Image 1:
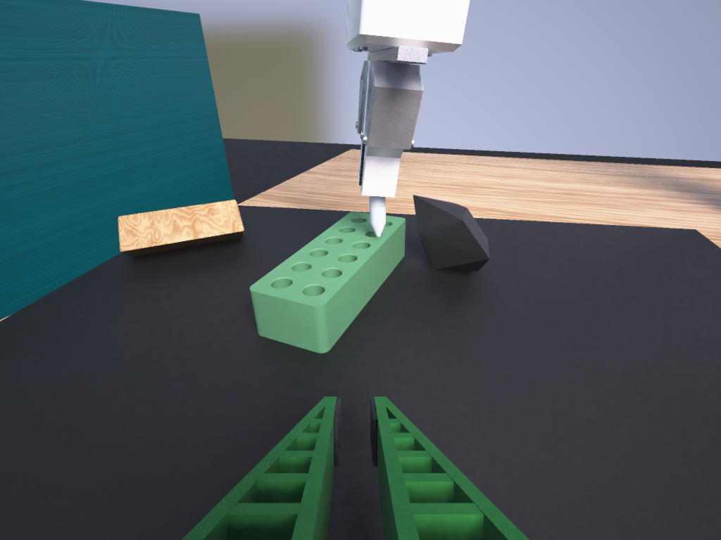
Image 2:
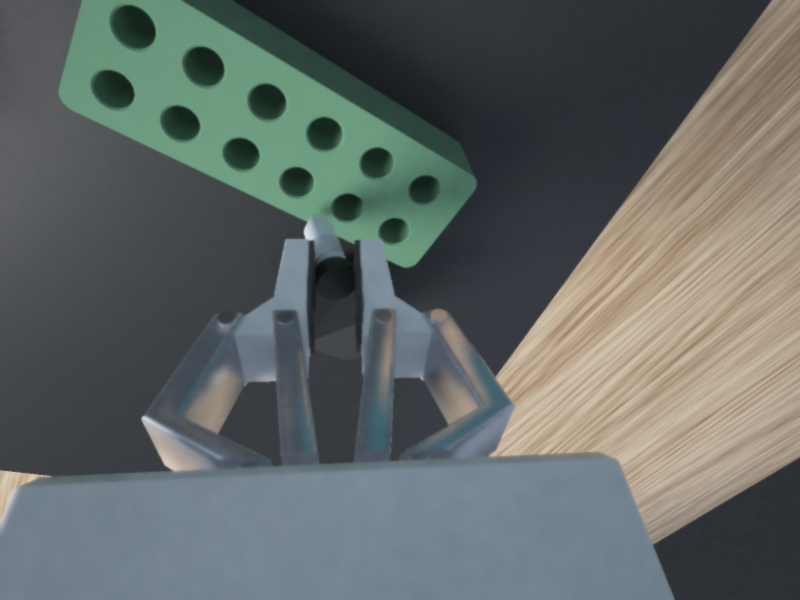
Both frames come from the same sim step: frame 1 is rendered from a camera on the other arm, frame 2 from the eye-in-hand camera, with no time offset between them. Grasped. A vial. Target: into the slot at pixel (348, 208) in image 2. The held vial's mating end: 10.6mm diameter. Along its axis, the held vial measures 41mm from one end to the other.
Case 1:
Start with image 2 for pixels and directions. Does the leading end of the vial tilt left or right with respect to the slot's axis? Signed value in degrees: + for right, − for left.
-11

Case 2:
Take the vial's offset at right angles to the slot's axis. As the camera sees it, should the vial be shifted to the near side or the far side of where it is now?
the near side

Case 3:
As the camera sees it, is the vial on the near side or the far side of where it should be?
the far side
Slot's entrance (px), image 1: [373, 233]
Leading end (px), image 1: [378, 236]
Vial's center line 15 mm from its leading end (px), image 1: [377, 214]
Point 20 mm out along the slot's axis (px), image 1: [373, 206]
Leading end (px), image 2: [314, 216]
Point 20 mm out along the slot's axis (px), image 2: [349, 237]
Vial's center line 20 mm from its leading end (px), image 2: [324, 246]
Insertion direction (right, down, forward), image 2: [-0.10, -0.64, 0.76]
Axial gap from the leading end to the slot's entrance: 3.0 mm
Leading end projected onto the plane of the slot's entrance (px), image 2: [314, 212]
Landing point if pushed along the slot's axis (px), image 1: [378, 240]
